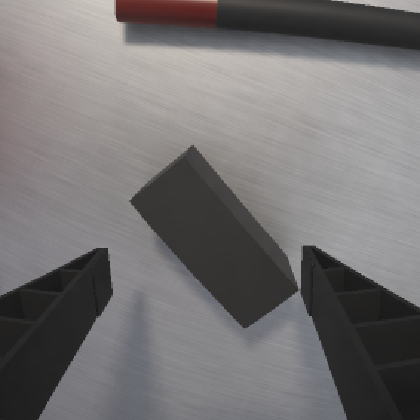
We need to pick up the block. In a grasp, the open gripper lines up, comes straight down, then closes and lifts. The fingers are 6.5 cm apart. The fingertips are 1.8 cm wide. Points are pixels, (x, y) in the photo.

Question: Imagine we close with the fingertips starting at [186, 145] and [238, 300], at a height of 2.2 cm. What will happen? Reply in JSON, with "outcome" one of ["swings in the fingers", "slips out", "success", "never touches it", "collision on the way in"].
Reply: {"outcome": "collision on the way in"}
